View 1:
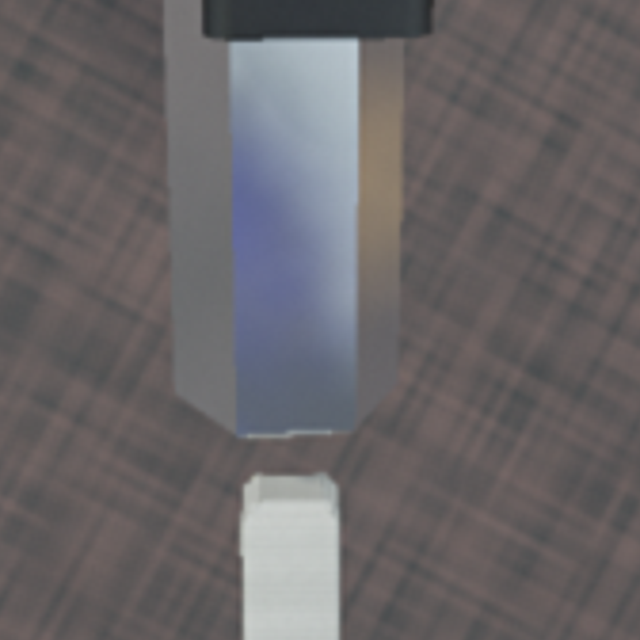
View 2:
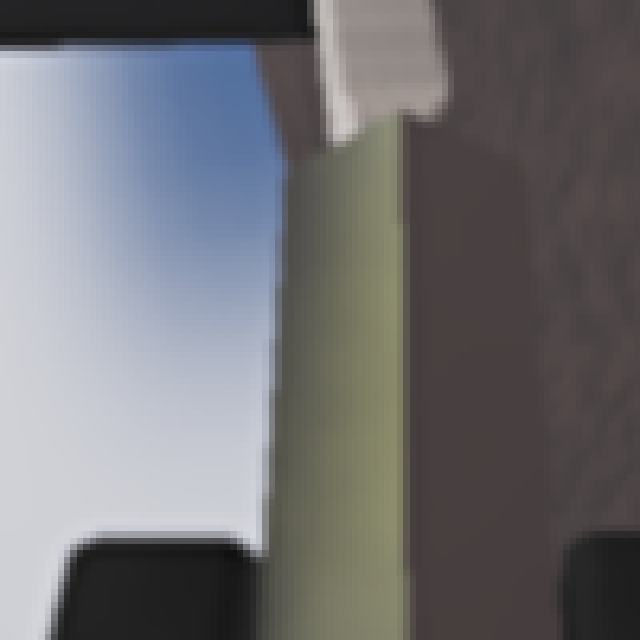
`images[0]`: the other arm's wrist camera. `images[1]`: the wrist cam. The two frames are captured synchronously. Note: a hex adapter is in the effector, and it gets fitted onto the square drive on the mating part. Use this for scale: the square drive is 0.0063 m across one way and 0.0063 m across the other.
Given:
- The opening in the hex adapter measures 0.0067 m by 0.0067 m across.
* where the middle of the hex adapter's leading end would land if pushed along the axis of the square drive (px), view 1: [288, 488]
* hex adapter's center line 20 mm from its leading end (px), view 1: [285, 100]
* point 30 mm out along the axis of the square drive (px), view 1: [285, 45]
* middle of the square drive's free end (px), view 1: [290, 488]
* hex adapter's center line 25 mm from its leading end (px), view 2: [411, 584]
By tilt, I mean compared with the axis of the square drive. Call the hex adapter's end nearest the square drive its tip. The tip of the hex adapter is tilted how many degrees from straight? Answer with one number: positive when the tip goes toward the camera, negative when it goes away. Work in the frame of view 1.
-5°
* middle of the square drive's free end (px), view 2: [394, 148]
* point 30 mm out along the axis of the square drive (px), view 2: [456, 552]
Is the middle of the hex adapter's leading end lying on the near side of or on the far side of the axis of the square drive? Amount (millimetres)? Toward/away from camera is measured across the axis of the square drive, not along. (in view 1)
0.0 mm
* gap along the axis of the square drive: 6.9 mm
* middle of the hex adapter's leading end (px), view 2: [407, 224]
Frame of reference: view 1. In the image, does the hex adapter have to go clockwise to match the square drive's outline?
Yes.
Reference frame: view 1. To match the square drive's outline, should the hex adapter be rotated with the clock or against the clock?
with
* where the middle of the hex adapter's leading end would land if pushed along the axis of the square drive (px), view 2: [395, 146]
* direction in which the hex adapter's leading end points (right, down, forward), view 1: [0.00, 0.96, 0.29]
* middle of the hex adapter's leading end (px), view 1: [287, 391]
